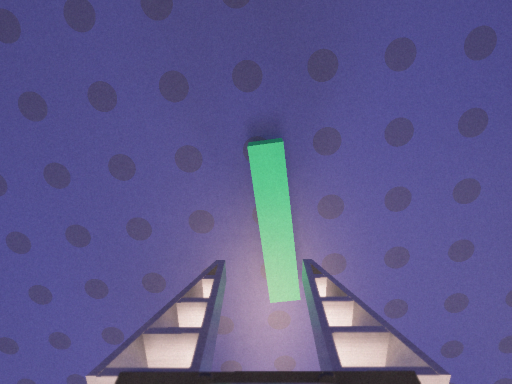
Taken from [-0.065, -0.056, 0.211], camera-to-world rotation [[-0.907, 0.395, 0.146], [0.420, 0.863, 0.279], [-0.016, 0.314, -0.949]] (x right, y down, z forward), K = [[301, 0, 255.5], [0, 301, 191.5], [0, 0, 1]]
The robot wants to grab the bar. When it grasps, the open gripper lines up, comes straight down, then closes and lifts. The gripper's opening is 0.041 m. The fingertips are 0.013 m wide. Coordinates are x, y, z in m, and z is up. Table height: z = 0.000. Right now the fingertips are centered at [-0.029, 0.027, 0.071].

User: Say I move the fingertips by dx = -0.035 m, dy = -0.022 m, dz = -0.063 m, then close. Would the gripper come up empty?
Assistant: Yes.

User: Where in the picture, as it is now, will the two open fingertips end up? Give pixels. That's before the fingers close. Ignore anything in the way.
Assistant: [265, 177] and [324, 176]

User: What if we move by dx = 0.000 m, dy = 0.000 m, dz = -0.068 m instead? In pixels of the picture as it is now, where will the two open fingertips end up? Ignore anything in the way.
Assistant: [235, 219] and [290, 218]

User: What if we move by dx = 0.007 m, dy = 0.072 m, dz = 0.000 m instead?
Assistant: [269, 367] and [337, 367]

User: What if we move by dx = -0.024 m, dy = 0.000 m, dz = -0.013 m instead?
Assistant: [266, 242] and [338, 241]

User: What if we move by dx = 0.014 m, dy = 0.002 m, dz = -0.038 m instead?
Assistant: [215, 248] and [276, 247]

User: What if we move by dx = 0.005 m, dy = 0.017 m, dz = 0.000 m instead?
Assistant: [232, 297] and [306, 297]

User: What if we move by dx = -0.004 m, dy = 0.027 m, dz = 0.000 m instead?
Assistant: [254, 306] and [327, 305]

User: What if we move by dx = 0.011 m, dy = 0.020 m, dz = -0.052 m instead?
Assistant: [232, 257] and [289, 256]
